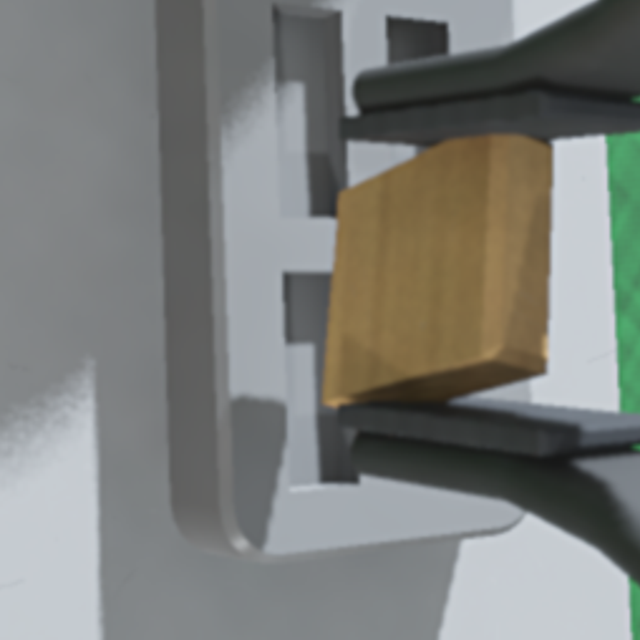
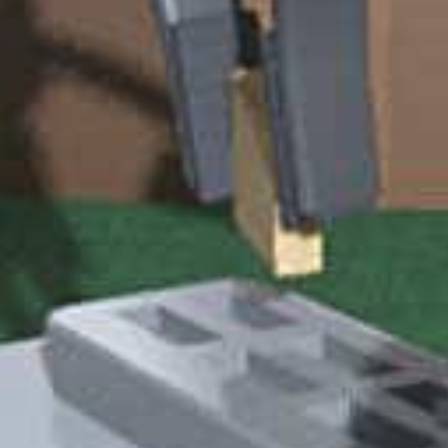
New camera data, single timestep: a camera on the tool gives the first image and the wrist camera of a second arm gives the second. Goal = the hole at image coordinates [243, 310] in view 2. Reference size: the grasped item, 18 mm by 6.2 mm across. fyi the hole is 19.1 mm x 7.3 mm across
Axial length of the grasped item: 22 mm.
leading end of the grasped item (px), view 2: (276, 250)
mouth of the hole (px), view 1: (321, 378)
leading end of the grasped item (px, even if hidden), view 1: (355, 306)

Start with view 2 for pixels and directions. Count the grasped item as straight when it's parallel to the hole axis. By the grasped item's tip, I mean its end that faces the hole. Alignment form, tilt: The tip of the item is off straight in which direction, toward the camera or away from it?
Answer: The tip is off straight by 10° away from the camera.

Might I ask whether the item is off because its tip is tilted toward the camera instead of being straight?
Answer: No

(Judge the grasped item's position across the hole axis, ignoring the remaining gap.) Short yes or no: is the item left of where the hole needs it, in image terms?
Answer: No

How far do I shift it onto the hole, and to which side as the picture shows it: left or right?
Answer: 4.8 mm to the left
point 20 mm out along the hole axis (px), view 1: (454, 375)
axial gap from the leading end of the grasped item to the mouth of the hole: 9.3 mm

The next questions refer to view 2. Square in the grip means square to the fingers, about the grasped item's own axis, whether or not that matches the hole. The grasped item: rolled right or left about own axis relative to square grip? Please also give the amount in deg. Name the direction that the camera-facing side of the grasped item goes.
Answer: left, 14°
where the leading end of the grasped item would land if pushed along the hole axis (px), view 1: (298, 312)
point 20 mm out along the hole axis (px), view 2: (236, 162)

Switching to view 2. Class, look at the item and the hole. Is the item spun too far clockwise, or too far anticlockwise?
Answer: clockwise
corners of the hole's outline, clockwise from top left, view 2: (186, 298), (230, 290), (303, 323), (257, 332)
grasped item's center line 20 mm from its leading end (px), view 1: (514, 247)

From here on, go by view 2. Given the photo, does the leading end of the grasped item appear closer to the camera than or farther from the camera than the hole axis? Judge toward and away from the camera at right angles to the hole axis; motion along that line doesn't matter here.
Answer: closer

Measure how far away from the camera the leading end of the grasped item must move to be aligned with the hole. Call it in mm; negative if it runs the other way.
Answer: 4.0
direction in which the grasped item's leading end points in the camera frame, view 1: [-0.60, 0.24, 0.77]
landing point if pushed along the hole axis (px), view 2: (279, 318)
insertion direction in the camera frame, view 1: [-0.56, 0.08, 0.83]

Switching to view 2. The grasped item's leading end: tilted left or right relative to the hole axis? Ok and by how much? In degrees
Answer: left, 1°

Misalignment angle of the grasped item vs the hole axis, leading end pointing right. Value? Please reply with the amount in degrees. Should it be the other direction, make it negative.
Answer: -1
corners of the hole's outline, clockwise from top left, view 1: (281, 270), (352, 270), (360, 484), (289, 491)
